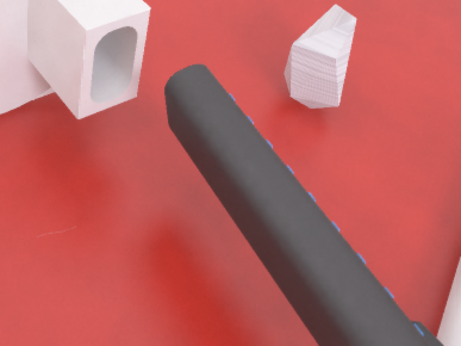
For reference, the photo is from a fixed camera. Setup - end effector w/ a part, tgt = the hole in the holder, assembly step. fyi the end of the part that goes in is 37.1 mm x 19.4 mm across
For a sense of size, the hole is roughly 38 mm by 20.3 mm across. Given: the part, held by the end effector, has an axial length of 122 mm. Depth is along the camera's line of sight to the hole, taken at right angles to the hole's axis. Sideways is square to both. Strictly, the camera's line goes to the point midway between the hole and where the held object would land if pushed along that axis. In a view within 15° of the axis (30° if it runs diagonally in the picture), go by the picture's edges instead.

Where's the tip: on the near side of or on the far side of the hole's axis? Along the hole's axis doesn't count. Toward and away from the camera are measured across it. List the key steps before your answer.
Tip at [186, 96], hole at [113, 66]
Gap along the axis ≈ 22.9 mm
Pushed straight in, it lands at [152, 62]
Its miss has a component of 25.1 px to the far side
Scale that way ≈ 1.43 px/mm
Offset = 25.1 / 1.43 = 17.6 mm
Answer: Far side

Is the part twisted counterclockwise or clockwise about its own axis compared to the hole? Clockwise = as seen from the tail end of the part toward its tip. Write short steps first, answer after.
Across its tip, its midline runs from [167, 105] to [205, 87]
Matched to the hole, that would run from [167, 101] to [205, 91]
So it's rolled about 15° counterclockwise
Answer: Counterclockwise

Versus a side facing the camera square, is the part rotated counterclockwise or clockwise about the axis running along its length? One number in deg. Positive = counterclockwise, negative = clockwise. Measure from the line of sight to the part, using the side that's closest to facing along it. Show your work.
Across its tip, its midline runs from [167, 105] to [205, 87]
Square to the camera, that would run from [169, 109] to [204, 83]
So it's rolled about 19° clockwise
Answer: -19

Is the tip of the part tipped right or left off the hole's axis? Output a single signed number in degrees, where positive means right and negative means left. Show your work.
Tip at [186, 96]
50 mm back along its center line: [257, 193]
If it were straight, that would be at [274, 184]
The difference has a component of 18.0 px left
At about 2.87 px/mm, that's 18.0 / 2.87 = 6.3 mm
Its tail end leans asin(6.3 / 50) = 7° that way, so its tip points right
Answer: 7

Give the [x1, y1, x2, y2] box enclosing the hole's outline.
[90, 26, 137, 103]

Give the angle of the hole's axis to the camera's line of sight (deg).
53°
